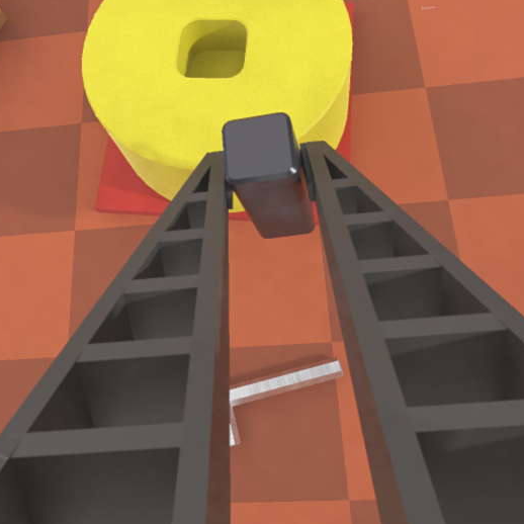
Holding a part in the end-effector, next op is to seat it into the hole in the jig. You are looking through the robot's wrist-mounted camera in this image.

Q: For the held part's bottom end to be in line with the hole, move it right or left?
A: left
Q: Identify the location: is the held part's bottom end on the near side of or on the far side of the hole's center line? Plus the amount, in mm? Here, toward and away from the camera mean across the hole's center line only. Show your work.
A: Tip at (284, 210), hole at (211, 47)
Gap along the axis ≈ 4.3 mm
Pushed straight in, it lands at (285, 215)
Its miss has a component of 179.9 px to the near side
Scale that way ≈ 3.0 px/mm
Offset = 179.9 / 3.0 = 60.0 mm
Answer: 60.0 mm to the near side
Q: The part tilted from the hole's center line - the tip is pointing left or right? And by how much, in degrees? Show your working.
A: Tip at (284, 210)
30 mm back along its center line: (267, 170)
If it were straight, that would be at (277, 168)
The difference has a component of 10.1 px left
At about 4.38 px/mm, that's 10.1 / 4.38 = 2.3 mm
Its back end leans asin(2.3 / 30) = 4° that way, so its tip points right
Answer: 4 deg right
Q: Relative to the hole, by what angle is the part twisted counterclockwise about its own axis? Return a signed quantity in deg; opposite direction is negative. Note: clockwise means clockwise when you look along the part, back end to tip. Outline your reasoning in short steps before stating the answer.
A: Across its tip, its midline runs from (260, 213) to (309, 206)
Matched to the hole, that would run from (260, 209) to (309, 210)
So it's rolled about 10° counterclockwise
Answer: 10
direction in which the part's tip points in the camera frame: [0.23, 0.41, 0.88]
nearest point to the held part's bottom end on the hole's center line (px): (209, 39)
